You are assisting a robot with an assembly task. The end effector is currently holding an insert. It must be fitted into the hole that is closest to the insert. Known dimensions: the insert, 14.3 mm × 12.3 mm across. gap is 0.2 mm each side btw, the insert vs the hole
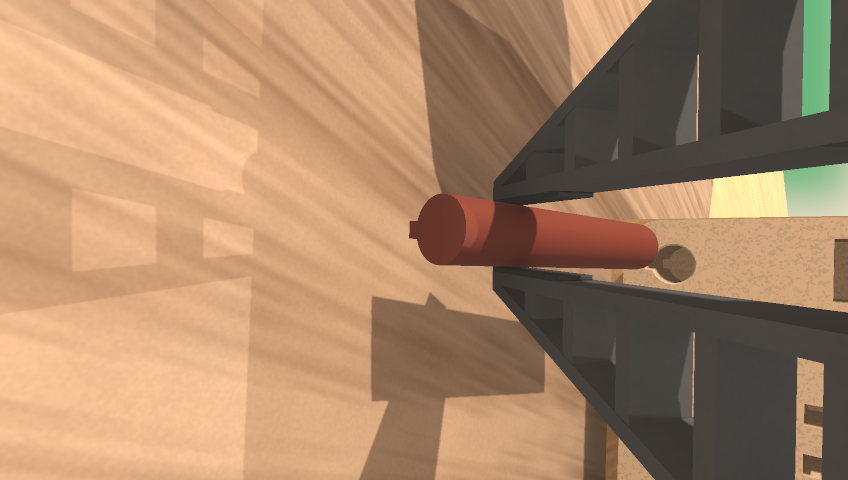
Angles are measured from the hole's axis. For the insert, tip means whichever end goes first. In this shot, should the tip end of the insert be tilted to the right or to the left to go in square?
It should be tilted to the left.
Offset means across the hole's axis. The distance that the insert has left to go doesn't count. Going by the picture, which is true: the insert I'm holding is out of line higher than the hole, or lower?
higher
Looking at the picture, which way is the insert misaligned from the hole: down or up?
Up
